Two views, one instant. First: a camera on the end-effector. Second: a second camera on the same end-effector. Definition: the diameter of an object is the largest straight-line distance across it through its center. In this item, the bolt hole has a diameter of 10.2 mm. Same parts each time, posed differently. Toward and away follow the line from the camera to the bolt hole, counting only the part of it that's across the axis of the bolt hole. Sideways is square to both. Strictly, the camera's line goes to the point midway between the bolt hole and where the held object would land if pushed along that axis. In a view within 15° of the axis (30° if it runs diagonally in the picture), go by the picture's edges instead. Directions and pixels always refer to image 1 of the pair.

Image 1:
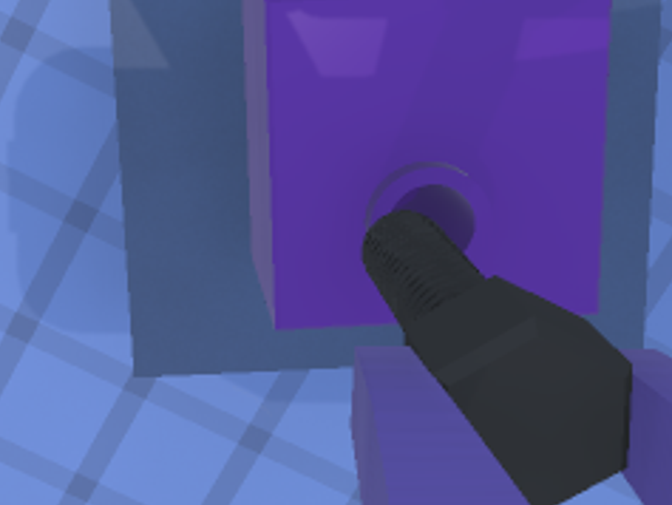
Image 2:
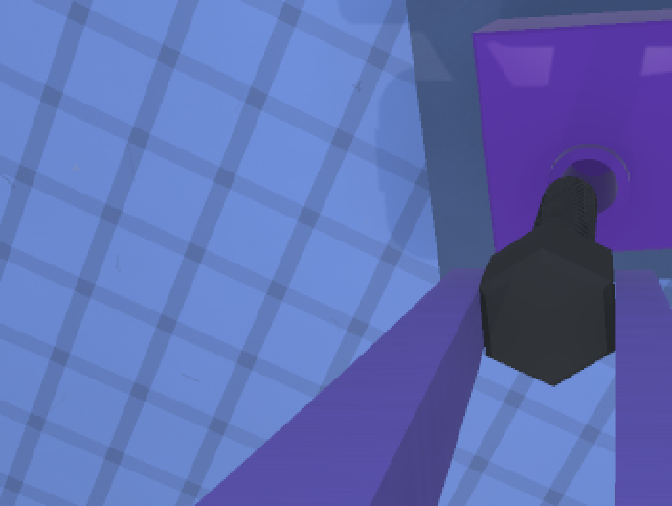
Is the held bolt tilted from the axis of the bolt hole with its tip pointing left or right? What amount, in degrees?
0°
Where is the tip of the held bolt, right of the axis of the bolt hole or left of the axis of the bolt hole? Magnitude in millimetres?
3.3 mm left
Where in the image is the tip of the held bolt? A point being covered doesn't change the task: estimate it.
[402, 248]
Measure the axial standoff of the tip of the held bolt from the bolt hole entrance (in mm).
0.1

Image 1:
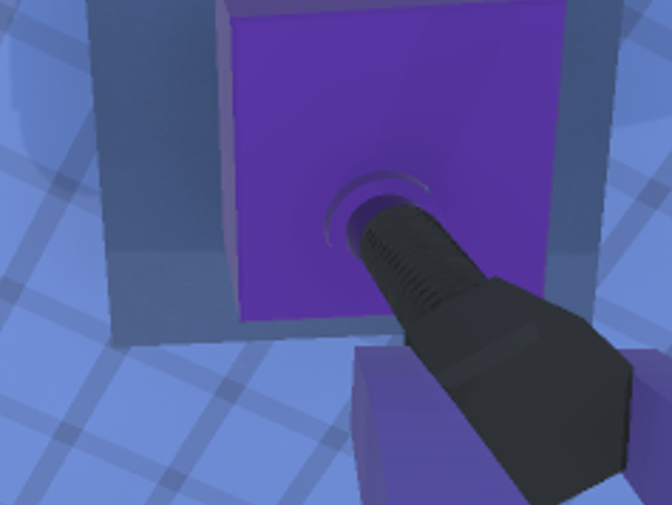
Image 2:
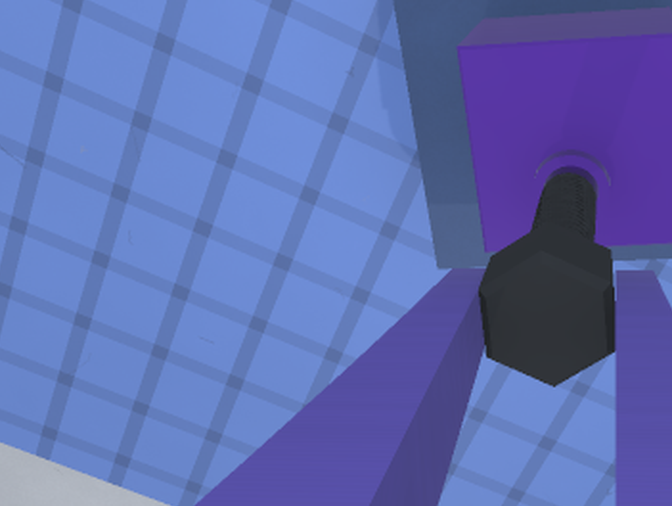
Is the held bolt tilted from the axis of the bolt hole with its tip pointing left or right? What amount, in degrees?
3° left
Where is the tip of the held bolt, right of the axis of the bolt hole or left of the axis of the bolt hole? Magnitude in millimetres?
0.9 mm right
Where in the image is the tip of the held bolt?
[400, 242]
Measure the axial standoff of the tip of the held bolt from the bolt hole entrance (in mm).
6.2

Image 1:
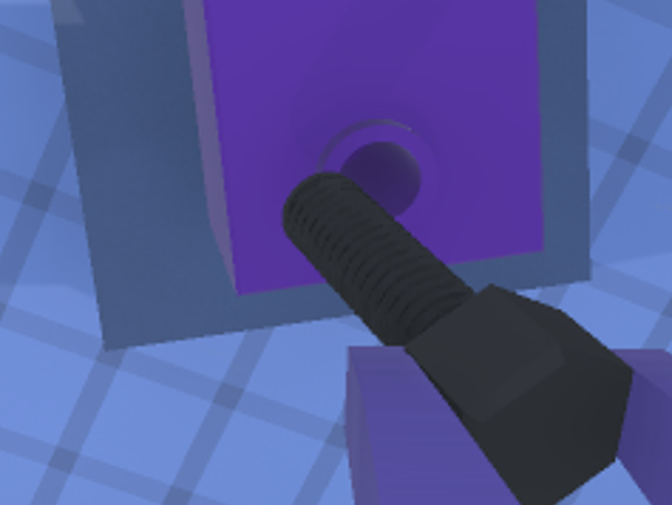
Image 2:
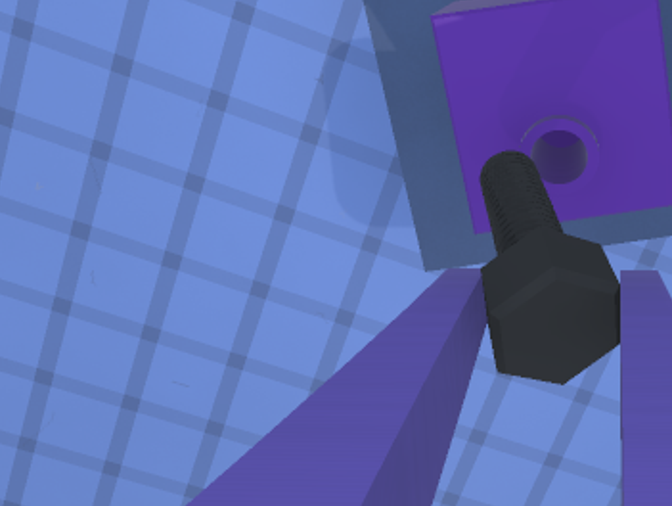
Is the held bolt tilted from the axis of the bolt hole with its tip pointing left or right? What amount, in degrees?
14° left
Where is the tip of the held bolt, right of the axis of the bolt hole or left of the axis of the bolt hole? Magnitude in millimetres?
8.6 mm left
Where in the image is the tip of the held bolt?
[319, 208]
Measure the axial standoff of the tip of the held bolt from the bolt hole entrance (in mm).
5.5

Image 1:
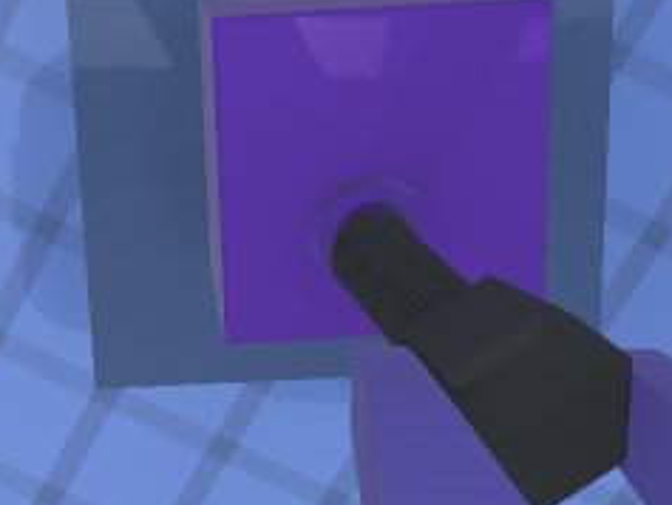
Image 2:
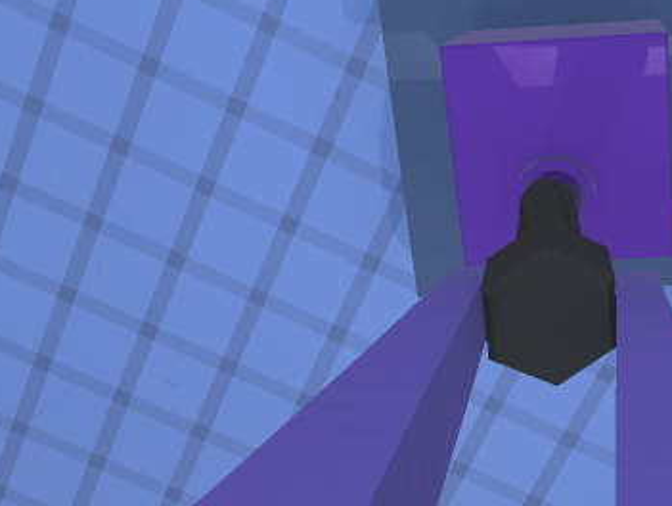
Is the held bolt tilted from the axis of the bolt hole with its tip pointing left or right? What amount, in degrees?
6° left
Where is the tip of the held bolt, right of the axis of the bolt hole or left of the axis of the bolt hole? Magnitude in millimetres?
1.2 mm left
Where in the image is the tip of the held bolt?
[369, 252]
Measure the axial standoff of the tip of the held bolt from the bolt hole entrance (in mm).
1.3
